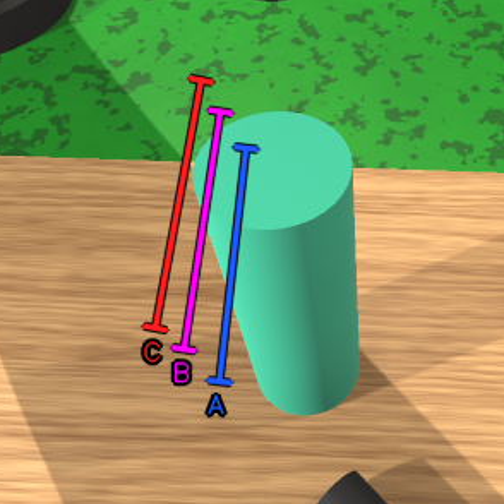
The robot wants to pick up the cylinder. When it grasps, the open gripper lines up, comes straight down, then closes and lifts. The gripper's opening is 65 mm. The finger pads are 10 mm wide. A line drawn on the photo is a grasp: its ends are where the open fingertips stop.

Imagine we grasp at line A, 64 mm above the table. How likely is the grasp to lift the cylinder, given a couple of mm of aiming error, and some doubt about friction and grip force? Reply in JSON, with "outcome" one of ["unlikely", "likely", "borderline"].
{"outcome": "likely"}
